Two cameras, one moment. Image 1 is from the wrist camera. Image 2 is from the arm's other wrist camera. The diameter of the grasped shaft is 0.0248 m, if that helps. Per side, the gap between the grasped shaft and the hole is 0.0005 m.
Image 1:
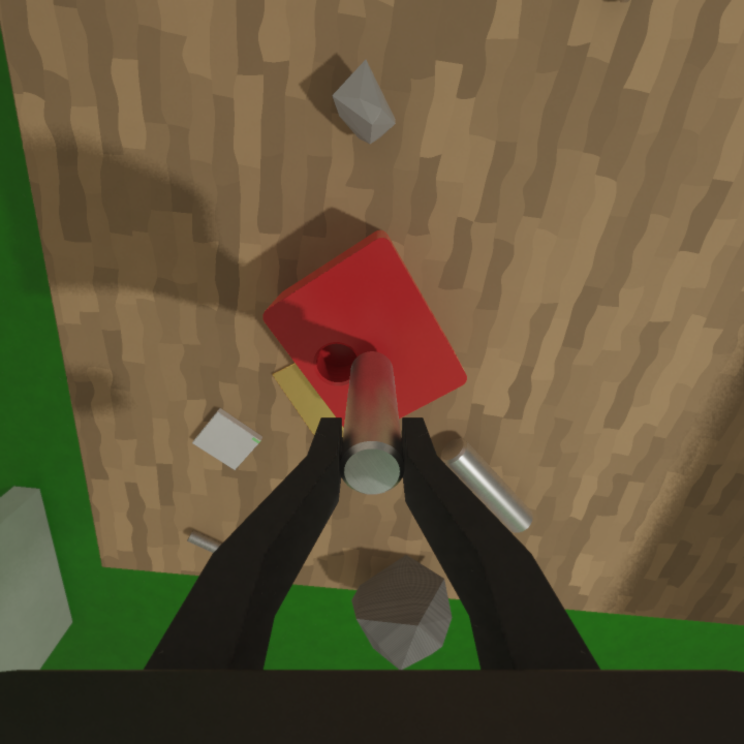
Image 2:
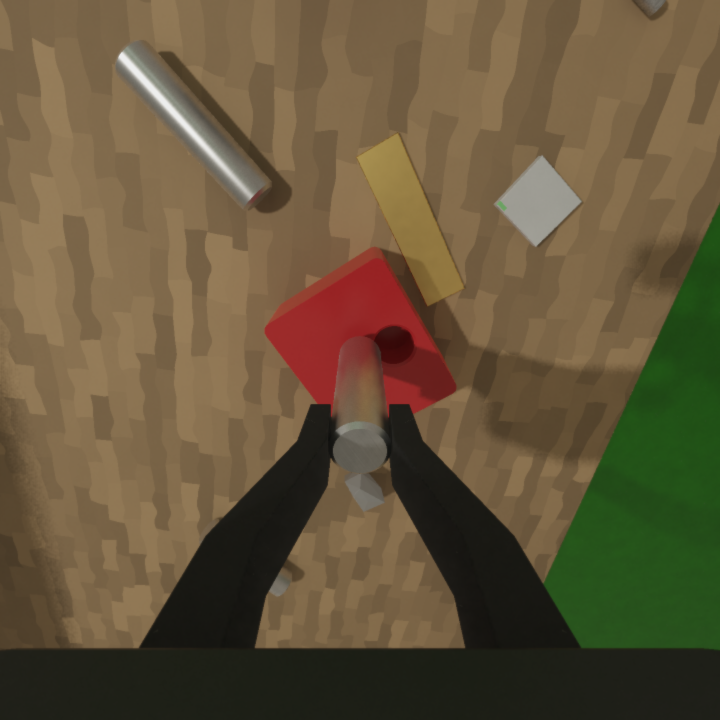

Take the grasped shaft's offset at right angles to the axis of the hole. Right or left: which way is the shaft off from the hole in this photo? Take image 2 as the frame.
It's off to the left.
